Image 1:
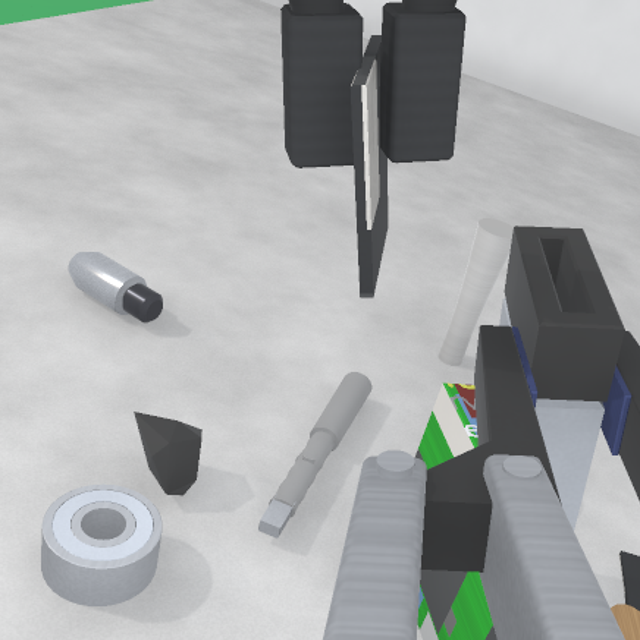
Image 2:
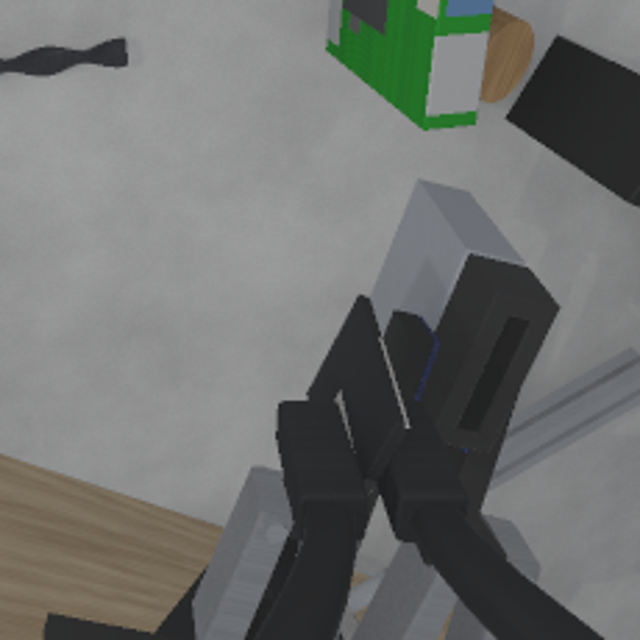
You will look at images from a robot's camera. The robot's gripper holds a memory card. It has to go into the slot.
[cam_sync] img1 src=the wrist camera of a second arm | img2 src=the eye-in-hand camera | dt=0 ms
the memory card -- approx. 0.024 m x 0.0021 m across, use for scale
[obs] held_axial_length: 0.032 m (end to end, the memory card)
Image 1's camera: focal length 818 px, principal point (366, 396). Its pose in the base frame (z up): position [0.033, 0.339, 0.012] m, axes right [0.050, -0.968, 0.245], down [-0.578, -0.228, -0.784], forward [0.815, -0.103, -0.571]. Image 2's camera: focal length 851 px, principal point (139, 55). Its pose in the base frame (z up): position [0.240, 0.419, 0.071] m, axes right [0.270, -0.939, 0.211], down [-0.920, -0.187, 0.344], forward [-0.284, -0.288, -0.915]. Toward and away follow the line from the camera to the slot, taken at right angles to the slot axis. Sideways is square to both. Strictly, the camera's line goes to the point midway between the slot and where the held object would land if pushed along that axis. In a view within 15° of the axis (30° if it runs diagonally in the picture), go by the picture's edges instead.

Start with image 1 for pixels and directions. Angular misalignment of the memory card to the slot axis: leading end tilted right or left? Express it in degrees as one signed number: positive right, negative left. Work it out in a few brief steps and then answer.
Leading end at (375, 260)
30 mm back along its center line: (369, 72)
If it were straight, that would be at (382, 70)
The difference has a component of 11.9 px left
At about 6.98 px/mm, that's 11.9 / 6.98 = 1.7 mm
Its back end leans asin(1.7 / 30) = 3° that way, so its leading end points right
Final answer: +3

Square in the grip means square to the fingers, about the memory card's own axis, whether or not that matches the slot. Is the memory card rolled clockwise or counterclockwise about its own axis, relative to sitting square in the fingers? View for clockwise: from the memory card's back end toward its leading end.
clockwise

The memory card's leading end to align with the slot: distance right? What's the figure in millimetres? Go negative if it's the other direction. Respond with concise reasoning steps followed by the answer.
Leading end at (375, 260), slot at (564, 270)
Gap along the axis ≈ 0.7 mm
Pushed straight in, it lands at (375, 264)
Its miss has a component of 188.6 px left
Scale that way ≈ 6.1 px/mm
Offset = 188.6 / 6.1 = 30.9 mm
Final answer: +30.9

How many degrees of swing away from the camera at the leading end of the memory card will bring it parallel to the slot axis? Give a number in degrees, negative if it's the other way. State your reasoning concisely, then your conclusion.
Leading end at (375, 260)
30 mm back along its center line: (369, 72)
If it were straight, that would be at (382, 70)
The difference has a component of 2.8 px toward the camera
At about 2.12 px/mm, that's 2.8 / 2.12 = 1.3 mm
Its back end leans asin(1.3 / 30) = 2° that way, so its leading end points away from the camera
Final answer: -2

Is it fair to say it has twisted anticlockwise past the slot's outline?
No
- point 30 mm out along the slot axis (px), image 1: (600, 83)
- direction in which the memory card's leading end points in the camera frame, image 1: [0.03, 0.78, 0.62]
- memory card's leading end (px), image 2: (337, 345)
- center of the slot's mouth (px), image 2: (493, 377)
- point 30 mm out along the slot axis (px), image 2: (569, 506)
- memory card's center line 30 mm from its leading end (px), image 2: (366, 473)
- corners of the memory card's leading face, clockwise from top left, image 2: (358, 292), (369, 296), (316, 395), (306, 392)
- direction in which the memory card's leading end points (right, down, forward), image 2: [0.07, -0.33, 0.94]
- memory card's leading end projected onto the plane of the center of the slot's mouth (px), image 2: (336, 343)
